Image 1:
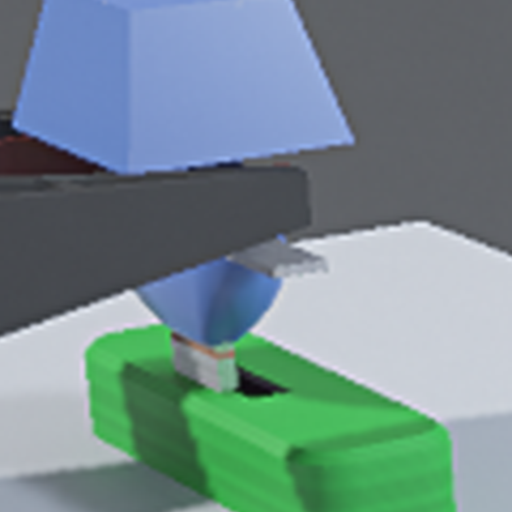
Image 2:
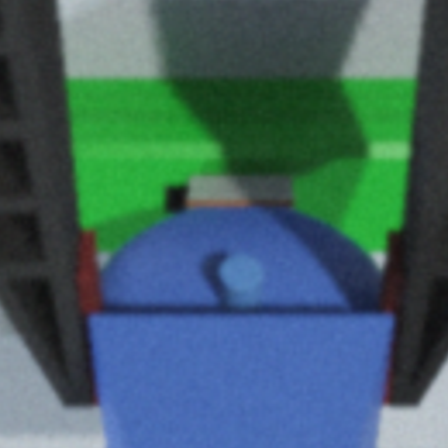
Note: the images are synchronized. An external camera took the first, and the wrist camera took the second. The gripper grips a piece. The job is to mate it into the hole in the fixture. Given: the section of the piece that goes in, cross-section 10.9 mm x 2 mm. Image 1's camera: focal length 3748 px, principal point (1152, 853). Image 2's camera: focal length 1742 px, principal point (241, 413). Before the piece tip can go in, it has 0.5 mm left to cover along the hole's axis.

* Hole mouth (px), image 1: (242, 381)
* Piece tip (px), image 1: (205, 379)
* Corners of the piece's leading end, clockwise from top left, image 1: (175, 369), (191, 366), (235, 388), (219, 391)
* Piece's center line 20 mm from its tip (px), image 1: (187, 194)
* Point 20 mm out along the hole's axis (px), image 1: (226, 197)
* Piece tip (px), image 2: (241, 180)
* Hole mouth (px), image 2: (227, 198)
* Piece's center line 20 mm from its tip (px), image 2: (241, 336)
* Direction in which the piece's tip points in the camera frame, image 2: [0.00, -0.84, 0.54]
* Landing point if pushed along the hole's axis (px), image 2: (241, 176)
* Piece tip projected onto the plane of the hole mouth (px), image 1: (205, 384)

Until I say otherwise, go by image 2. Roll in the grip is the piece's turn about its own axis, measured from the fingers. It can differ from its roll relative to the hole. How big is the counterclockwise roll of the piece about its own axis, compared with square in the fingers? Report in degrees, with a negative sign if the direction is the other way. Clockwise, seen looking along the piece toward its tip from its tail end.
0

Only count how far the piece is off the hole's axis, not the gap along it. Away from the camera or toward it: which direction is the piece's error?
Toward the camera.

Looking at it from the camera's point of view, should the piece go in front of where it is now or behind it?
behind

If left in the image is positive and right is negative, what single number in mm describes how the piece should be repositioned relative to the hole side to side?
+1.4 mm
